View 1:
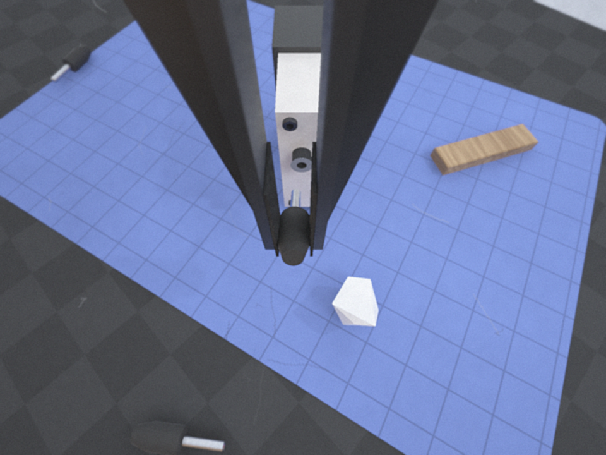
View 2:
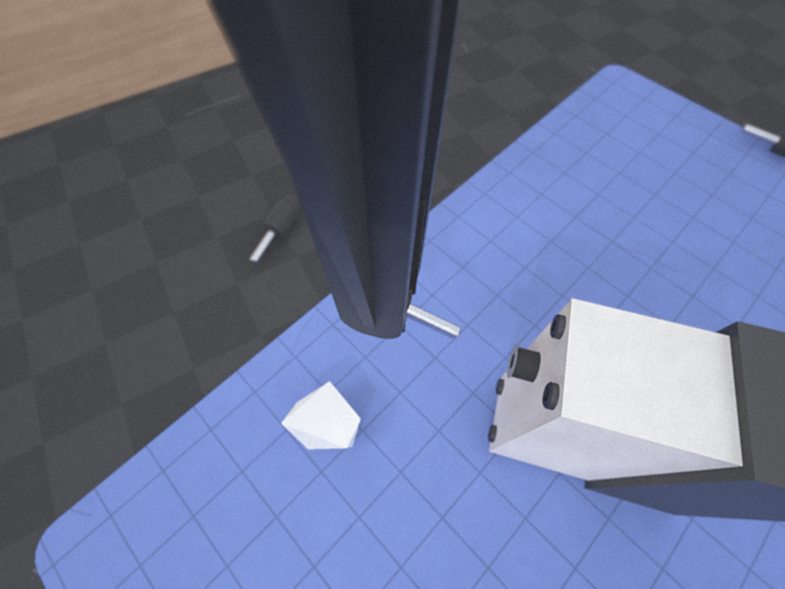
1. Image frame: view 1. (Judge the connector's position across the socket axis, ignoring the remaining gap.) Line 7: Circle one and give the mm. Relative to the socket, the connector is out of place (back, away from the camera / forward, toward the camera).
Forward, toward the camera, 4.4 mm
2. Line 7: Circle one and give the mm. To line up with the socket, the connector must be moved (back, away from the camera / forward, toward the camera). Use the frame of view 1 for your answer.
Back, away from the camera, 4.4 mm
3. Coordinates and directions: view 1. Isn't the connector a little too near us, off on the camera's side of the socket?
Yes
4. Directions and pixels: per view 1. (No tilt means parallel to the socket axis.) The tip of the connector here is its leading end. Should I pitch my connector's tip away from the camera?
No.
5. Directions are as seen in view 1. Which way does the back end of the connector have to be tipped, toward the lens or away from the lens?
Away from the lens
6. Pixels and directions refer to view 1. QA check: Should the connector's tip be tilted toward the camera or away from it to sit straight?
The tip should be tilted 25.0° toward the camera.
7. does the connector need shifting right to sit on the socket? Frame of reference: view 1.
yes
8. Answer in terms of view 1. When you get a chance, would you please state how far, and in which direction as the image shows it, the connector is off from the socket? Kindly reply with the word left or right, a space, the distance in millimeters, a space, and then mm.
left 2.3 mm
